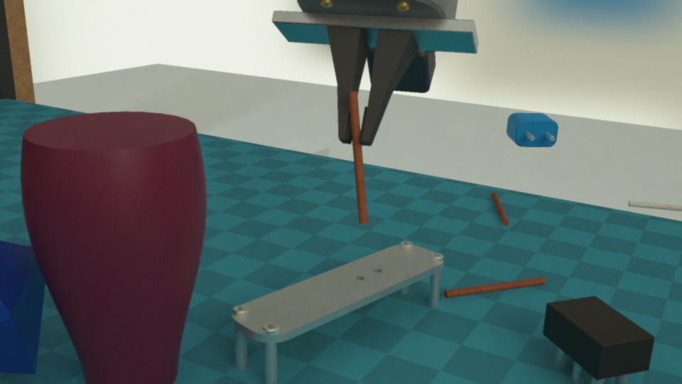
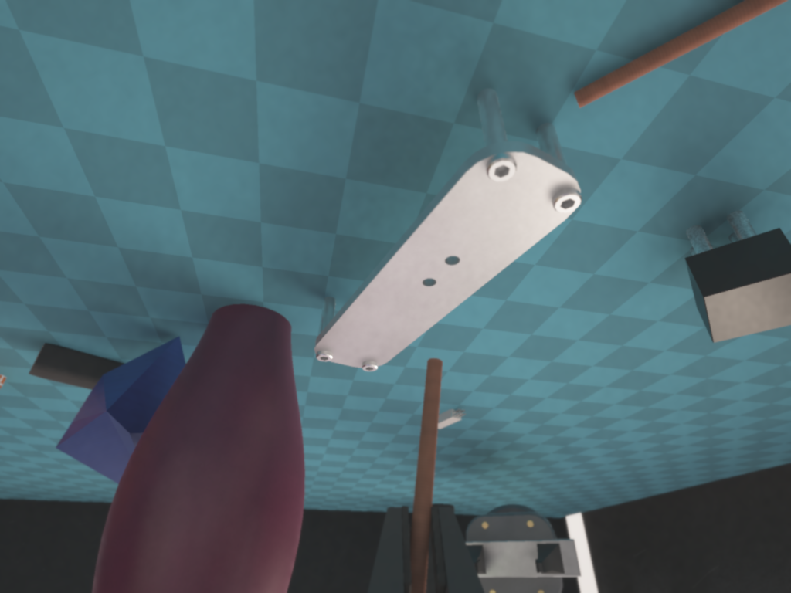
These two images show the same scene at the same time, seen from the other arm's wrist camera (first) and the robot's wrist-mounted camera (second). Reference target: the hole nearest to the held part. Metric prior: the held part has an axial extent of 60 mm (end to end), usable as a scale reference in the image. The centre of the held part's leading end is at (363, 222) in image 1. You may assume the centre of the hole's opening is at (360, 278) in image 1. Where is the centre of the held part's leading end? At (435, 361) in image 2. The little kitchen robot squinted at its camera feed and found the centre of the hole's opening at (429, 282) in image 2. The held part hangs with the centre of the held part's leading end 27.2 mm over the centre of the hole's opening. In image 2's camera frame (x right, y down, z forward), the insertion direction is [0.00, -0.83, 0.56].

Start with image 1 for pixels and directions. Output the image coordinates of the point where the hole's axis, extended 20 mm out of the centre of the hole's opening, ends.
(361, 238)
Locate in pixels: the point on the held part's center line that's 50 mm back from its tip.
(354, 113)
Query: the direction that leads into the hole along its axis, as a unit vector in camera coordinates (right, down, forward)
[-0.03, 0.95, 0.32]
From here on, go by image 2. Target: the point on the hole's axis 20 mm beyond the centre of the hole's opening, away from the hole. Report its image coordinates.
(432, 340)
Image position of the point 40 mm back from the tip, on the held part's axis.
(420, 528)
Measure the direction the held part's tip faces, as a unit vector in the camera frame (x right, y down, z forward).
[0.13, -0.80, 0.59]
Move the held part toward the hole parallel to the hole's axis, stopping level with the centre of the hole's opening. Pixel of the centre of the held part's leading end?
(430, 279)
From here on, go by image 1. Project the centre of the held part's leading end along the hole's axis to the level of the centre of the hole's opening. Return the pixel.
(361, 277)
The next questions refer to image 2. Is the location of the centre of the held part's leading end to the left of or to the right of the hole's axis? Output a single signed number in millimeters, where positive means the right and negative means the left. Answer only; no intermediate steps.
0
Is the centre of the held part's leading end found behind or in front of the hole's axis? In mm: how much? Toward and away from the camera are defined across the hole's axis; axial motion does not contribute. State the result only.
in front, 1 mm
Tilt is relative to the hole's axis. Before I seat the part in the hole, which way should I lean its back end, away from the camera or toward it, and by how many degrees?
Away from the camera, by 3.4 degrees.
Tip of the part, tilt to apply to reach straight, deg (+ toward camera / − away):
3.4°
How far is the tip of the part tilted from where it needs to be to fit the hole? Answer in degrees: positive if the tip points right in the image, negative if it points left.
+7.1°
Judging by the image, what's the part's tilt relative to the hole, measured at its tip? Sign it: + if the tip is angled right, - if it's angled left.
7.1°
